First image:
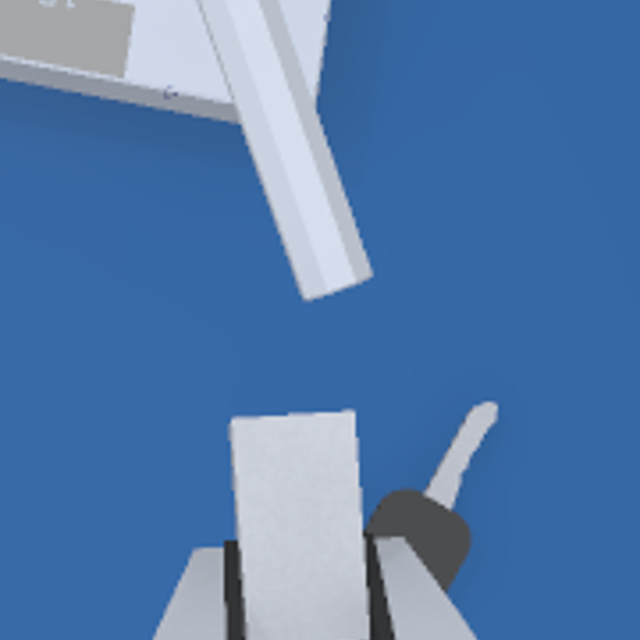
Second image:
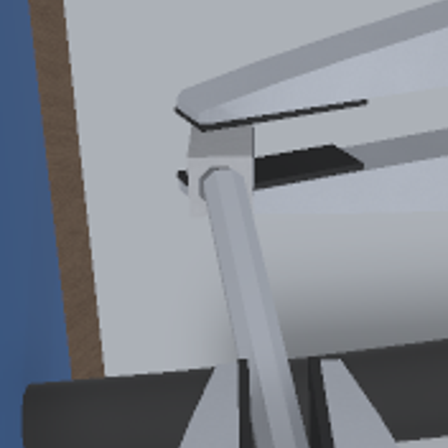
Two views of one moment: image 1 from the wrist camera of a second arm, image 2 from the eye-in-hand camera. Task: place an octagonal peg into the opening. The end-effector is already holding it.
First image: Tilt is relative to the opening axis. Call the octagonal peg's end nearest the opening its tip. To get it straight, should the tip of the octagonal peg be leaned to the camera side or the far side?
Lean it 11° to the camera side.
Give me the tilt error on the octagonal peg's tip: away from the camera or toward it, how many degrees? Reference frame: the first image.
Away from the camera, 11°
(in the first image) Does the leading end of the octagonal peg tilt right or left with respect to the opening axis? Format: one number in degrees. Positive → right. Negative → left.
+16
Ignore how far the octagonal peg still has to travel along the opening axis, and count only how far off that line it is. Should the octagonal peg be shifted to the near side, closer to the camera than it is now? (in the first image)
No
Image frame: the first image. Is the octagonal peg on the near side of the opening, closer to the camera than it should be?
Yes
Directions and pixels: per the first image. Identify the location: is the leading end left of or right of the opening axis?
right
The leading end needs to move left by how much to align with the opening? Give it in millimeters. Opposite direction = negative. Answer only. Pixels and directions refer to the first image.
+5.9
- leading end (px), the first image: (338, 289)
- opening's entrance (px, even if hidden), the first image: (289, 419)
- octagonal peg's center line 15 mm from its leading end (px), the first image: (287, 145)
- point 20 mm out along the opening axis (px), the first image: (275, 222)
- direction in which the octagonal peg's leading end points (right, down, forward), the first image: [0.34, 0.92, 0.21]
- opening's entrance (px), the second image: (220, 187)
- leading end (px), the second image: (223, 184)
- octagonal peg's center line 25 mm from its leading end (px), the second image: (244, 279)
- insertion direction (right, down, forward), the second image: [0.03, -0.52, 0.85]
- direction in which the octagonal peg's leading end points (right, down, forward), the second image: [-0.14, -0.73, 0.67]
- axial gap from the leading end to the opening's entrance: 12.7 mm
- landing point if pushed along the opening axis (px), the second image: (225, 158)
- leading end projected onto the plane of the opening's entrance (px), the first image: (347, 414)
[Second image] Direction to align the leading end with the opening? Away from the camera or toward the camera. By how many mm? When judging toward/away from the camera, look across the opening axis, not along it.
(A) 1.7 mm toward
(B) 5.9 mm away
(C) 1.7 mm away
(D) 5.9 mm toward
B
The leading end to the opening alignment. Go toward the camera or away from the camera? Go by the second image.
away
